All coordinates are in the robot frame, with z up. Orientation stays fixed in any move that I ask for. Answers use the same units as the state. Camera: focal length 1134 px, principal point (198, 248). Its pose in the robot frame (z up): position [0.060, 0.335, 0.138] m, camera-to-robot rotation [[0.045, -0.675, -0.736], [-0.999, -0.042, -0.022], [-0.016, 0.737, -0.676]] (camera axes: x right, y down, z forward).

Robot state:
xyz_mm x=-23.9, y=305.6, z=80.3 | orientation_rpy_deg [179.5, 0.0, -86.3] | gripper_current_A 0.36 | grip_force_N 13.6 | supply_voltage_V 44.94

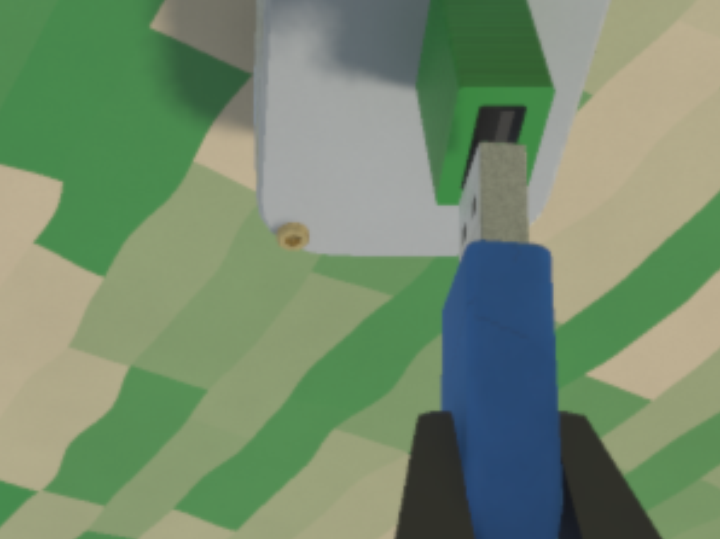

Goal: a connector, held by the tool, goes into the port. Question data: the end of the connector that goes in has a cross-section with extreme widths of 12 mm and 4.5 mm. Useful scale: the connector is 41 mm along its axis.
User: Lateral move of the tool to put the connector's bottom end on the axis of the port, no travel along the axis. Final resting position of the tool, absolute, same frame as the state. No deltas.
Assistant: x=-27.9, y=303.1, z=80.3

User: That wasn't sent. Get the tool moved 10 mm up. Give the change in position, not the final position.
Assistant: x=0.0, y=0.0, z=10.0
